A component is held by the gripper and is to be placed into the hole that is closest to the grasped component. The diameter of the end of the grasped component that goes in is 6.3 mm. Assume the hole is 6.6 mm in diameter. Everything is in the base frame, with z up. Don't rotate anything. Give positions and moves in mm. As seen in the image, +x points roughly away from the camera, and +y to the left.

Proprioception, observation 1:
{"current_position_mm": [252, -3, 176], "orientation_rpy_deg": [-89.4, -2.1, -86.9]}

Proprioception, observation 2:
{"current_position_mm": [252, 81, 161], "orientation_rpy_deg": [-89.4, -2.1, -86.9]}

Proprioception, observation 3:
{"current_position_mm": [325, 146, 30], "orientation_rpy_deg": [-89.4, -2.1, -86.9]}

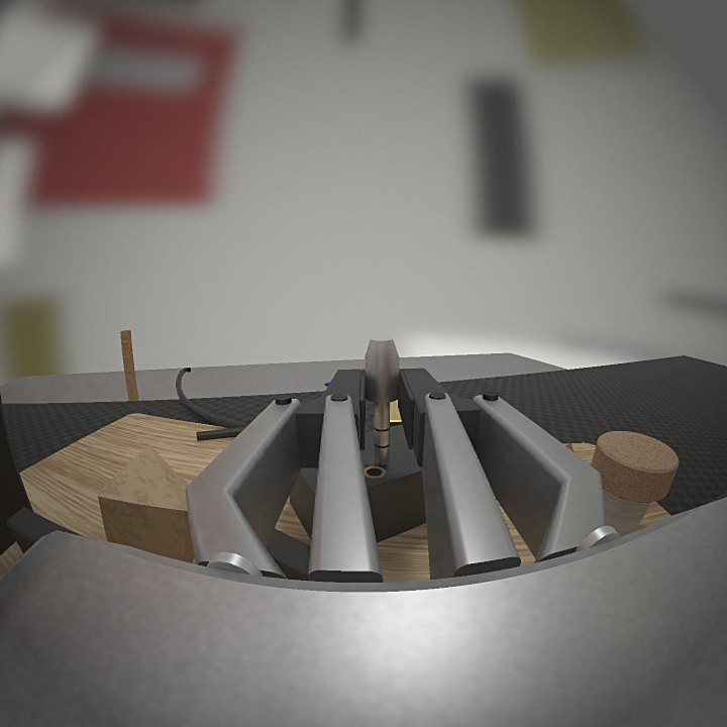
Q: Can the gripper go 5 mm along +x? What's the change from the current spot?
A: [5, 0, 0]
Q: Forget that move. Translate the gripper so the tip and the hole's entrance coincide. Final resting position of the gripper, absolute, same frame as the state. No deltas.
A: [318, 149, 30]
